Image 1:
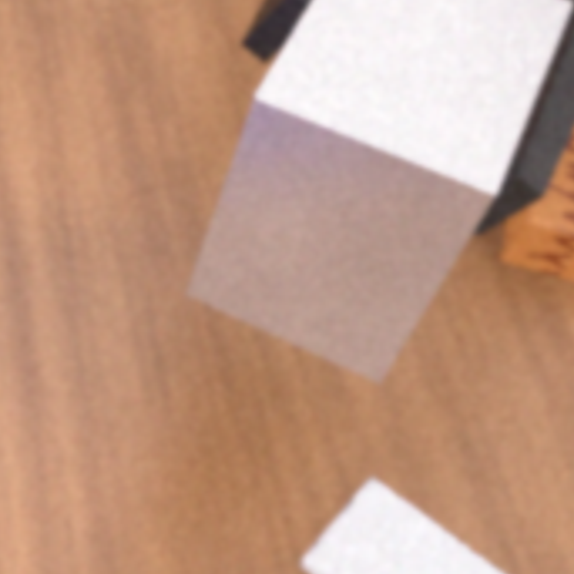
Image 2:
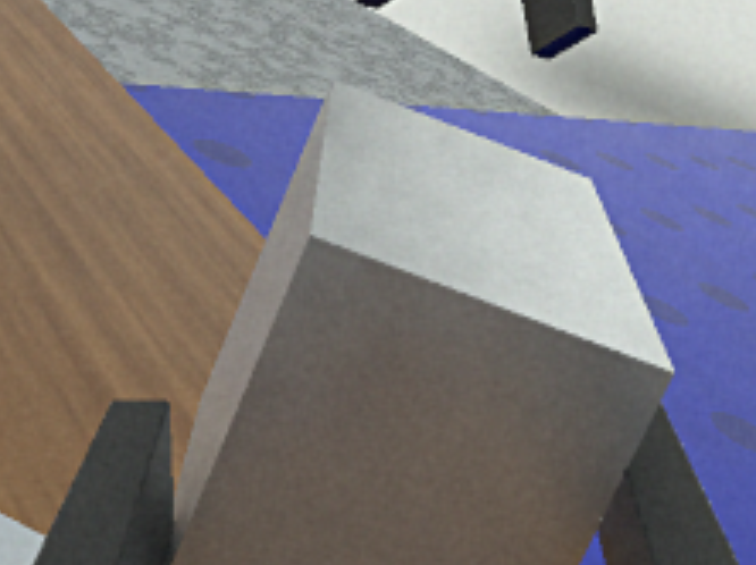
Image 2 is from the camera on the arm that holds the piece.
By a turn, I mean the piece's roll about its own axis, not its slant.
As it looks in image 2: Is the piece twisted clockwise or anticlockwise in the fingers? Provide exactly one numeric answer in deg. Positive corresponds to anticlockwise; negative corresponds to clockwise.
-22
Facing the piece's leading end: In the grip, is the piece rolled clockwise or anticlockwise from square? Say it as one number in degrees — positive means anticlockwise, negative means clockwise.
22
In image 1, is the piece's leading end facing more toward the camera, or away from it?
toward
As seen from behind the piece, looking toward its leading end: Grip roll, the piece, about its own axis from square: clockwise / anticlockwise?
clockwise
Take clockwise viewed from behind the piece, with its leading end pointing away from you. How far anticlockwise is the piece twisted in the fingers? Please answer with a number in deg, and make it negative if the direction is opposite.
-22
